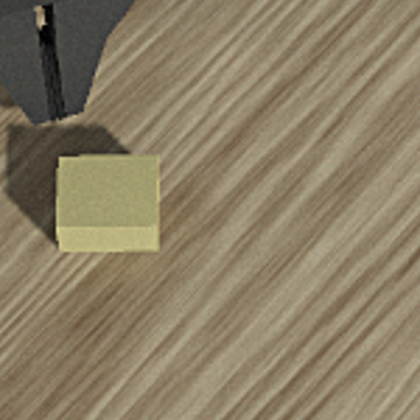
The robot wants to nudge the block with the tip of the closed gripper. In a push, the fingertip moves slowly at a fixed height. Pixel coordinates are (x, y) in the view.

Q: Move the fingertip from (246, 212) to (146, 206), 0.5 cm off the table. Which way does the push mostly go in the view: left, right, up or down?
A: left

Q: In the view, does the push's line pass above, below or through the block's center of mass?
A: Through it

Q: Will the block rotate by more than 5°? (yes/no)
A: no
